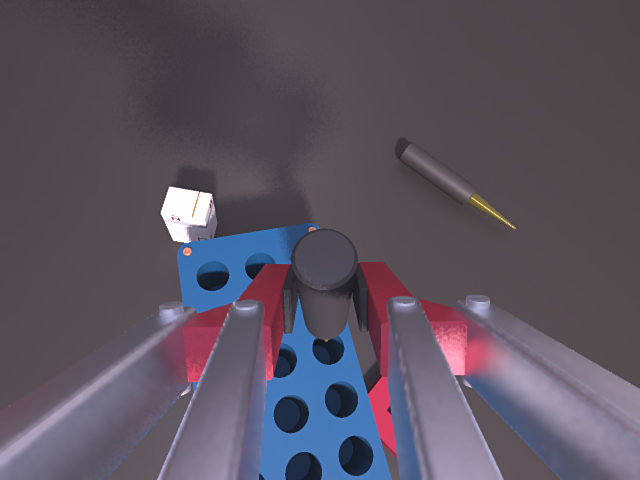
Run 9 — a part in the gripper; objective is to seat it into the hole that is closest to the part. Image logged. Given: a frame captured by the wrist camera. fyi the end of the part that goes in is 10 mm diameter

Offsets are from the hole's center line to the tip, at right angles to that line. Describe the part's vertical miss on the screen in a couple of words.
Too far up

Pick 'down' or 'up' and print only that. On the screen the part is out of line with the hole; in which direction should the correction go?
down

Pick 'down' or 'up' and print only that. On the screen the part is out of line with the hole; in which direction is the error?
up

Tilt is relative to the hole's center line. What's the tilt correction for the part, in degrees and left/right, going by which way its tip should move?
10° left

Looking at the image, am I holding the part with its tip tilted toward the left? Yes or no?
No

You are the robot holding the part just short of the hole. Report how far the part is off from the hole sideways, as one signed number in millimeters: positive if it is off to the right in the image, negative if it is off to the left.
-1.7 mm

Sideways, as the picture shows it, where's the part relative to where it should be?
Too far left
